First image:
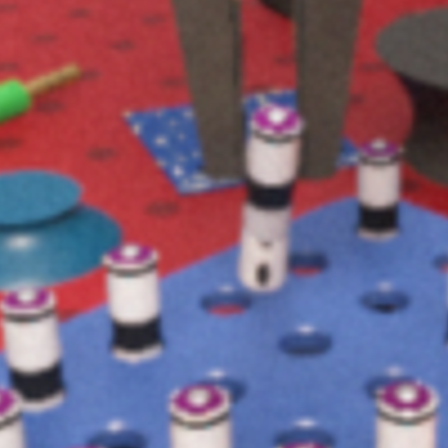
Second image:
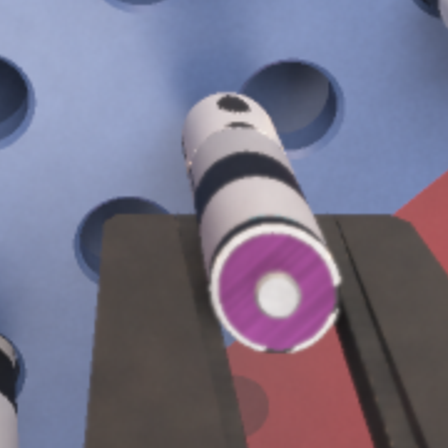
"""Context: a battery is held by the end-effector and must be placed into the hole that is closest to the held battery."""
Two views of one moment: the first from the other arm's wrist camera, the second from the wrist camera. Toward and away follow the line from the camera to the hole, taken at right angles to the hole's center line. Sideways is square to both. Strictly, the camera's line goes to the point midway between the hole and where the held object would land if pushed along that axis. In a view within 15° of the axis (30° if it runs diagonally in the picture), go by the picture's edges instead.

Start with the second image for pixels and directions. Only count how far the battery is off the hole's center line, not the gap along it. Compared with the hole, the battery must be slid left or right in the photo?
Right

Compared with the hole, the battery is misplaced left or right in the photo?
Left

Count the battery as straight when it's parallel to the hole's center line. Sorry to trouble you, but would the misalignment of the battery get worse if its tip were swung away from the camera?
Yes
